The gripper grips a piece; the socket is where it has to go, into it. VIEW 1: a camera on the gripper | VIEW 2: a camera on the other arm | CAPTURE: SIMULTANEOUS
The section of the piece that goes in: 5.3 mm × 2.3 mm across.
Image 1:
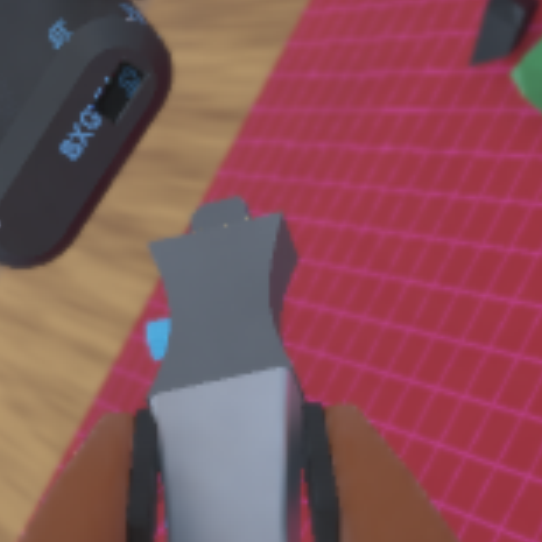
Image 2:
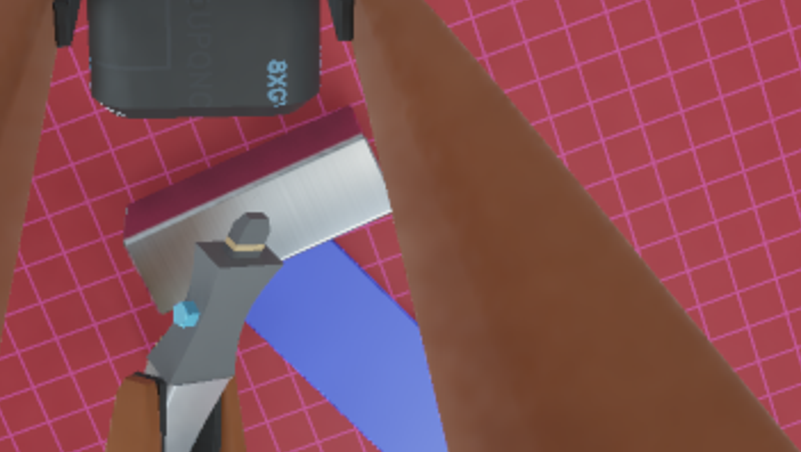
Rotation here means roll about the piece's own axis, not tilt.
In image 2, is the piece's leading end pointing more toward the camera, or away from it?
toward

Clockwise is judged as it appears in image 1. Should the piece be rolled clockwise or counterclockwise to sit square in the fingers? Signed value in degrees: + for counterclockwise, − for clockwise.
-15

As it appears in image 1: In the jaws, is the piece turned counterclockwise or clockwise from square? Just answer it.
counterclockwise

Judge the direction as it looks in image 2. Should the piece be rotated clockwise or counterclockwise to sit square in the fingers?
counterclockwise

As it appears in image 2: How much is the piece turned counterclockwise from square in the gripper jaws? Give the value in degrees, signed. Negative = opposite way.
-15
